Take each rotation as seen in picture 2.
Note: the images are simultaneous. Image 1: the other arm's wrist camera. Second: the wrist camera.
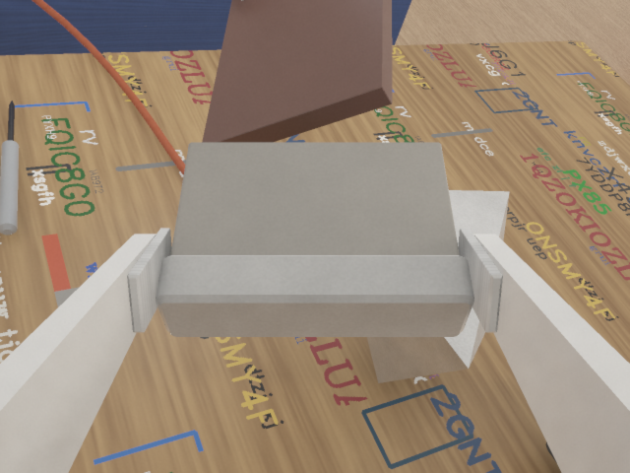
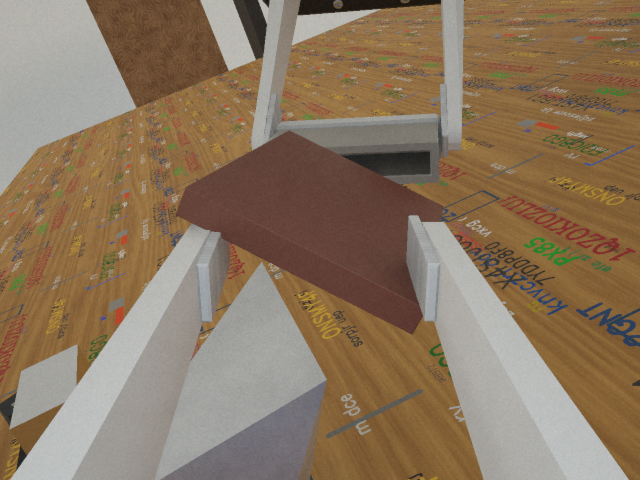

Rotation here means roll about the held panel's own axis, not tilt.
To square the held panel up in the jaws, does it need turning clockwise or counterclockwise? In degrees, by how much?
counterclockwise, 24 degrees
